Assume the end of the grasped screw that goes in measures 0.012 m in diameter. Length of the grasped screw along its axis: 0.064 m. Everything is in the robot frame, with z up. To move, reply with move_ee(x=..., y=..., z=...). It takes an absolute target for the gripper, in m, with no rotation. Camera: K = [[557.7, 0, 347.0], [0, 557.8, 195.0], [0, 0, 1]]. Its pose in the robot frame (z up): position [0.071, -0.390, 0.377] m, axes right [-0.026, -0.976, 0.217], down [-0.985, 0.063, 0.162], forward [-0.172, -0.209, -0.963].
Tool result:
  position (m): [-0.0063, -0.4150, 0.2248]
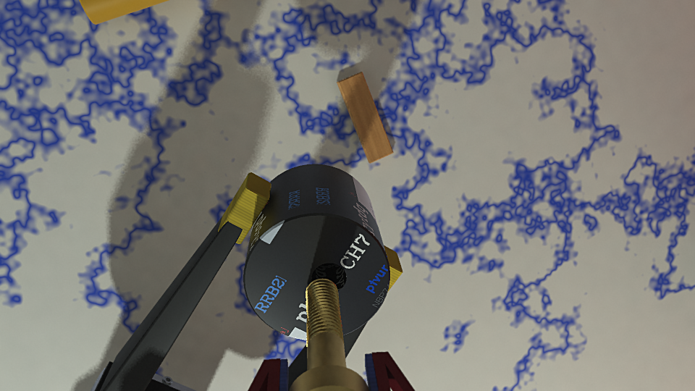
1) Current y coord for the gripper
-0.4150
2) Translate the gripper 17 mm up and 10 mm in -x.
move_ee(x=-0.0163, y=-0.4150, z=0.2418)
